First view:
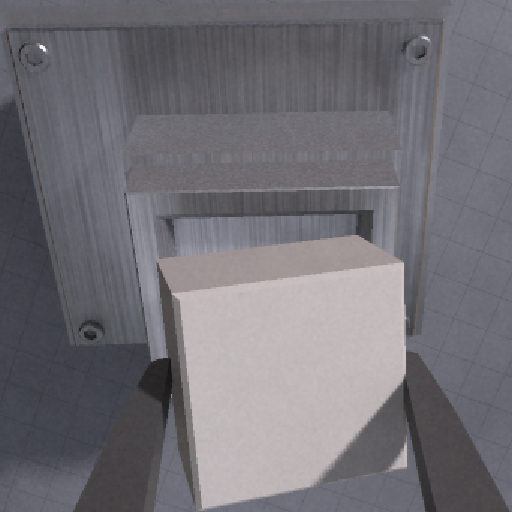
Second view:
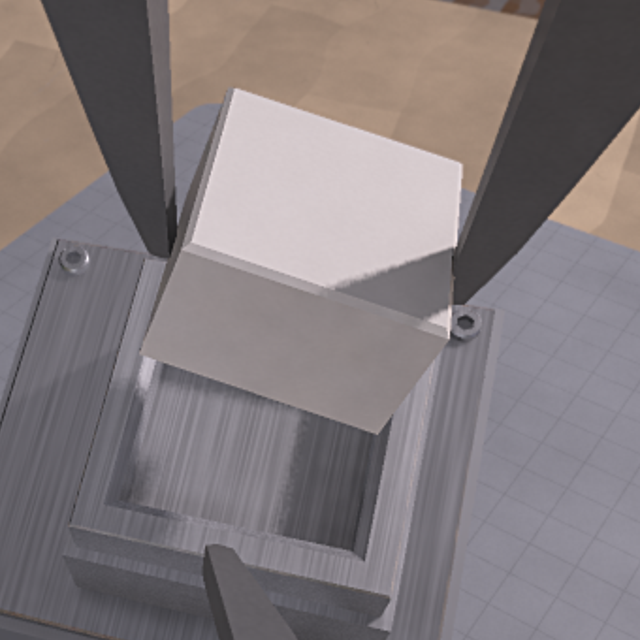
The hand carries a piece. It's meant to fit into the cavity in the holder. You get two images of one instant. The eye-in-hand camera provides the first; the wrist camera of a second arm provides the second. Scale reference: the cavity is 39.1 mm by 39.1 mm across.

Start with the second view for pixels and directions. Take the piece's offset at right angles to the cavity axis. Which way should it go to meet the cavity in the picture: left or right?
Left

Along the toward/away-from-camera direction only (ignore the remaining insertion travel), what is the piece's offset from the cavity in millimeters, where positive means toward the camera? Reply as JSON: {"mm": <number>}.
{"mm": -7}

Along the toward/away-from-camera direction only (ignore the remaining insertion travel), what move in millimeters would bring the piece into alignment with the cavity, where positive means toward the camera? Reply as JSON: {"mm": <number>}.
{"mm": 7}

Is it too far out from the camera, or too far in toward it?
Too far out from the camera, 7 mm.

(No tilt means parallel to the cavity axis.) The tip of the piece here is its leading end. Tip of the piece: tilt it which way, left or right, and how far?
16° to the right

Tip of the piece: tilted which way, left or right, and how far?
16° to the left

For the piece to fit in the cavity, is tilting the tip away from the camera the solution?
Yes

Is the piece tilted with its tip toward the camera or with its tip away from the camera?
It's tilted 16° with its tip toward the camera.

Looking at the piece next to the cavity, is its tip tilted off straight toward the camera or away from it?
Its tip is tilted off toward the camera.
